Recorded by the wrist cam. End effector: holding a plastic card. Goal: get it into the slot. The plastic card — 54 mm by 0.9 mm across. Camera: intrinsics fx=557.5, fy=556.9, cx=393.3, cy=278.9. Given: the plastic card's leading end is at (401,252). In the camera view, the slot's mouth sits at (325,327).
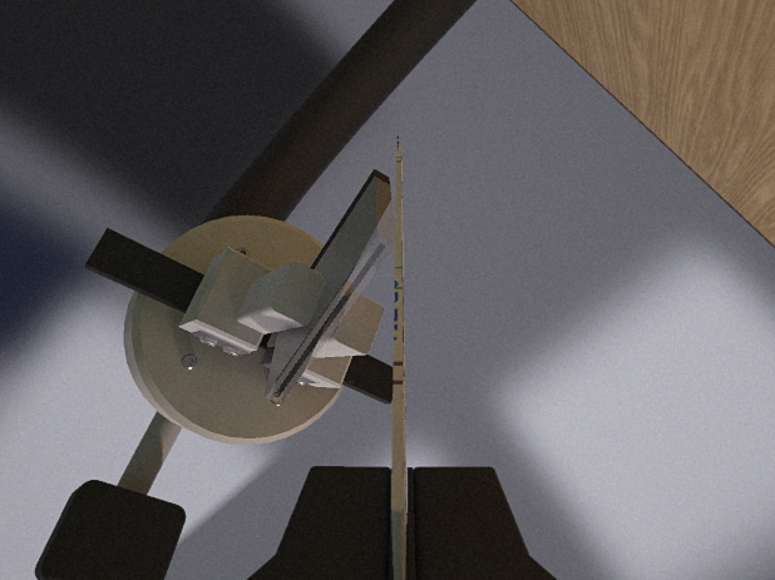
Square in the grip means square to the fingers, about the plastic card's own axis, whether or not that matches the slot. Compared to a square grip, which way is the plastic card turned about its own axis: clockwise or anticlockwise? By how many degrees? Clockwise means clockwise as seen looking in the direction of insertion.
1° anticlockwise

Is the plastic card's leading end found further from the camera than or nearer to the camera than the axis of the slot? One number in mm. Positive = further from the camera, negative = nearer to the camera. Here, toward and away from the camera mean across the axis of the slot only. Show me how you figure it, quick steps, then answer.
Leading end at (401,252), slot at (325,327)
Gap along the axis ≈ 2.2 mm
Pushed straight in, it lands at (400,247)
Its miss has a component of 79.4 px nearer to the camera
Scale that way ≈ 3.5 px/mm
Offset = 79.4 / 3.5 = 22.7 mm
Final answer: -22.7

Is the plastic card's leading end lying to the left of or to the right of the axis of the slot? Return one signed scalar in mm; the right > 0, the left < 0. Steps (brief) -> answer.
Leading end at (401,252), slot at (325,327)
Gap along the axis ≈ 2.2 mm
Pushed straight in, it lands at (400,247)
Its miss has a component of 75.4 px to the right
Scale that way ≈ 4.16 px/mm
Offset = 75.4 / 4.16 = 18.1 mm
Final answer: 18.1

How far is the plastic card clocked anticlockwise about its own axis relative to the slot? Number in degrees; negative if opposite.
34

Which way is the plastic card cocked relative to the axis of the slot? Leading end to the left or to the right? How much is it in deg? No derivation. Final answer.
3° right
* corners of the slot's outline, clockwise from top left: (378,245), (384,248), (279,396), (274,394)
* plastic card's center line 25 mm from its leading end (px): (401,316)
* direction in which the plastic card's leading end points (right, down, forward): [0.01, -0.53, 0.85]
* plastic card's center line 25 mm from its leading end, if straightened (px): (409,315)
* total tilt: 3°
